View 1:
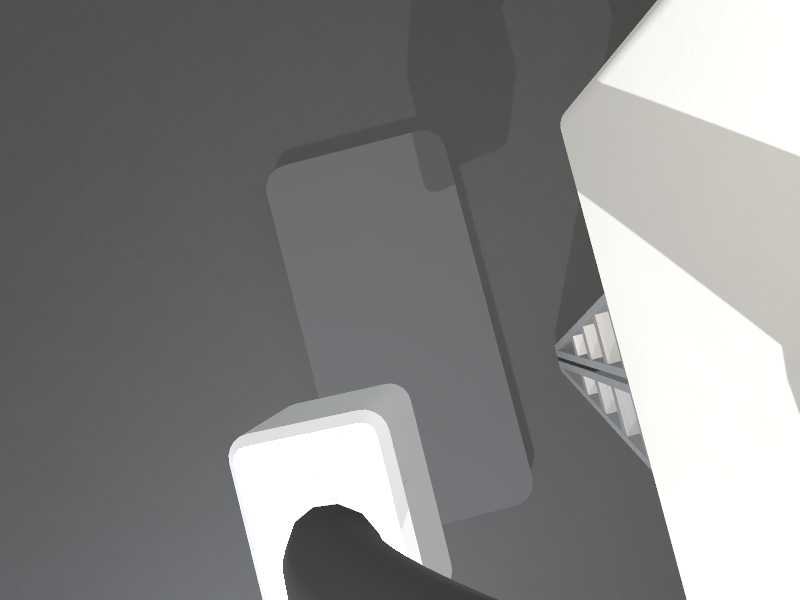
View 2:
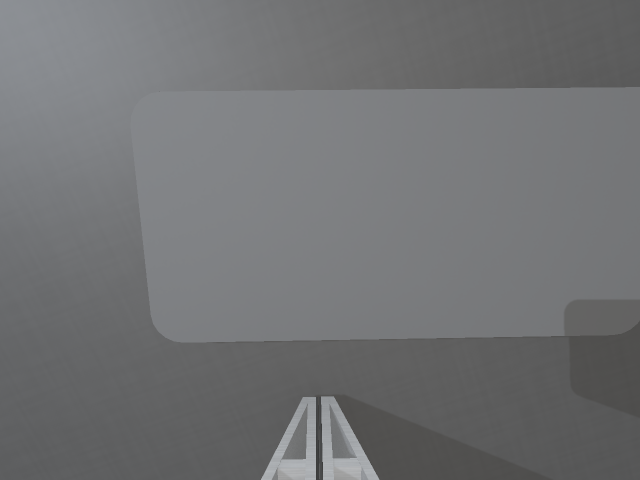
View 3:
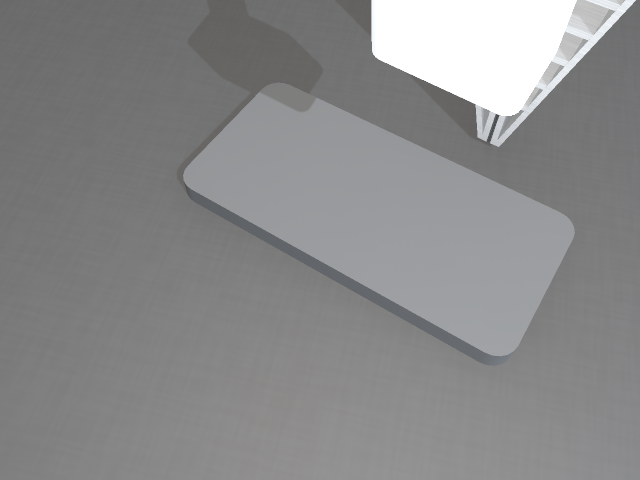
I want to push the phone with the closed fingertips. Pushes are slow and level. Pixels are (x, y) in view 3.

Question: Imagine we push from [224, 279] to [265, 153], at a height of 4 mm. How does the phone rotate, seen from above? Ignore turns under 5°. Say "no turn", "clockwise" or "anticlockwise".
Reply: clockwise
